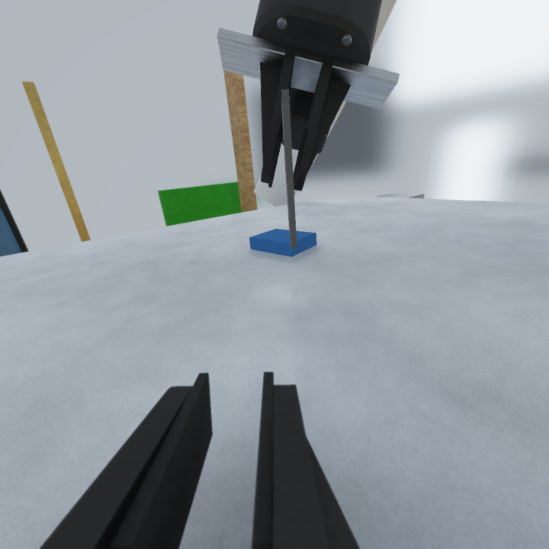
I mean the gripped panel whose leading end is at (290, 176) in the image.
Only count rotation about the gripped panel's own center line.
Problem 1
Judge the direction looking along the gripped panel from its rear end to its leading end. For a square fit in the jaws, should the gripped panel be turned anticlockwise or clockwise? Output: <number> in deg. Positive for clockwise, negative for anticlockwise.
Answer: -17

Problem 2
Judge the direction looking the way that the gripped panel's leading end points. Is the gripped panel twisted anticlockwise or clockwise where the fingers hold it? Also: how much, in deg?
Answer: Clockwise, 17°
